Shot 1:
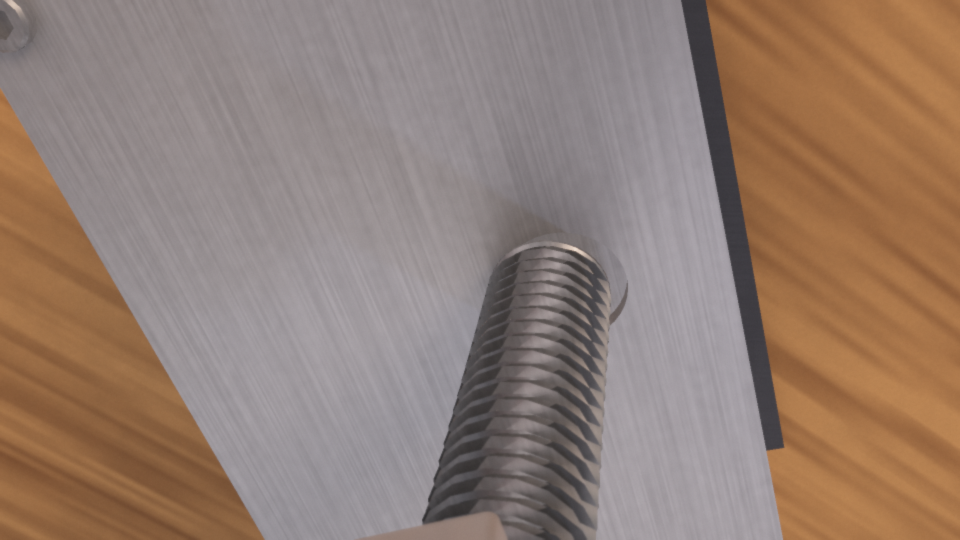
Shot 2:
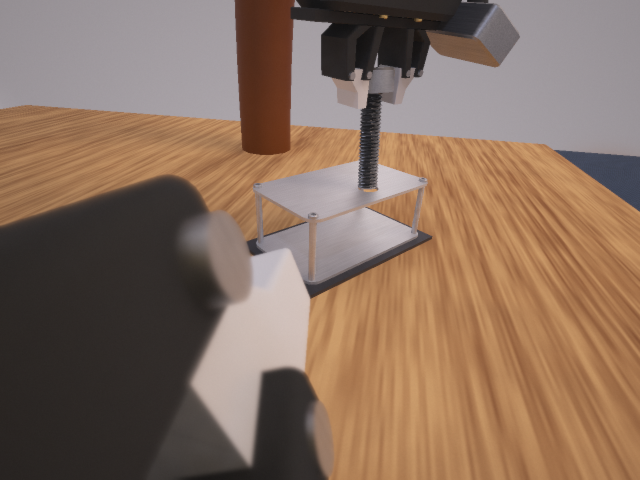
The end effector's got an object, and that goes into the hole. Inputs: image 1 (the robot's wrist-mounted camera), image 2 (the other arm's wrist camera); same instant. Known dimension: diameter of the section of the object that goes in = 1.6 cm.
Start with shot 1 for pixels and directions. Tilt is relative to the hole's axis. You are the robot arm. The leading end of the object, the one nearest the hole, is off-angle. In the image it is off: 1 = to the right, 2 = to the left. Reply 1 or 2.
1

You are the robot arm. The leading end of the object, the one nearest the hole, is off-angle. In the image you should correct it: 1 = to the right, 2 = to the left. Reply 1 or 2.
2

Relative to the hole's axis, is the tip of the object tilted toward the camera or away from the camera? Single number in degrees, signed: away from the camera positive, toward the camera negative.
-1

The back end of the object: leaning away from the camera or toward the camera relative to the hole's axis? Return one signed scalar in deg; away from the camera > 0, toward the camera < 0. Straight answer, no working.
1
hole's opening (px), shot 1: [562, 289]
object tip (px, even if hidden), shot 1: [549, 290]
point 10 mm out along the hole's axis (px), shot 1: [561, 334]
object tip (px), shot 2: [367, 186]
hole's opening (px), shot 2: [368, 188]
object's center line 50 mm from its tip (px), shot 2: [370, 120]
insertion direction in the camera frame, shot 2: [-0.03, 0.87, 0.48]
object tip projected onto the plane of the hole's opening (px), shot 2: [367, 187]
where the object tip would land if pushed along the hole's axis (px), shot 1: [549, 287]

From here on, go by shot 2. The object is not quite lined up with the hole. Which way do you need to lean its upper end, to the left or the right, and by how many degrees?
To the right, 3°

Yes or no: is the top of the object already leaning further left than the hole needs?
yes
